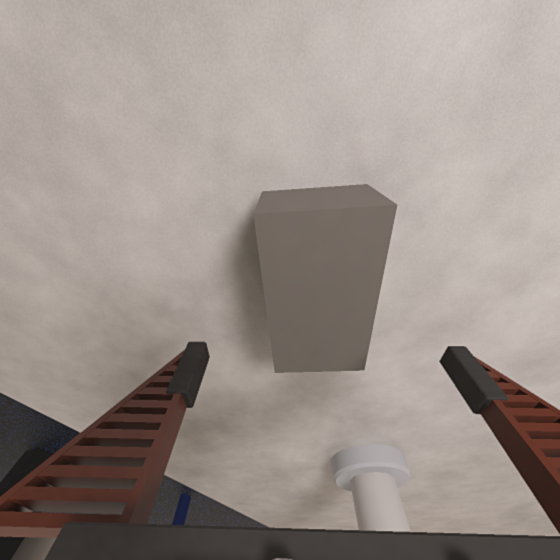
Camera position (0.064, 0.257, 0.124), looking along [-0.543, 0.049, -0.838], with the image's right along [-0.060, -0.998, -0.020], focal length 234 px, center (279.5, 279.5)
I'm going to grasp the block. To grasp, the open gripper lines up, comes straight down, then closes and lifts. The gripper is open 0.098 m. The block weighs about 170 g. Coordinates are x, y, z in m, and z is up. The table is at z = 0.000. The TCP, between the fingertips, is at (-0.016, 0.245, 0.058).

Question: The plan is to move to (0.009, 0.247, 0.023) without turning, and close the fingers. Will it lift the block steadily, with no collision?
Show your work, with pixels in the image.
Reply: Open fingertips: (211, 259) and (413, 261)
Their height above the table: 0.023 m
Way in: clear.
The fingers overlap it by 0.014 m from their tips.
Width at the pads: 0.053 m
Once gripped, the pads press on it about 5° from head-on.
Weight: about 170 g
Center of mass: (316, 287), 0.019 m horizontally from the middle of where it's gripped
The pads can hold that.
Answer: Yes

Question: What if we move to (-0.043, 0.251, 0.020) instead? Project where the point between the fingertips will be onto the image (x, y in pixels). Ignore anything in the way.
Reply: (304, 333)

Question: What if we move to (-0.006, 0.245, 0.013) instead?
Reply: (314, 276)
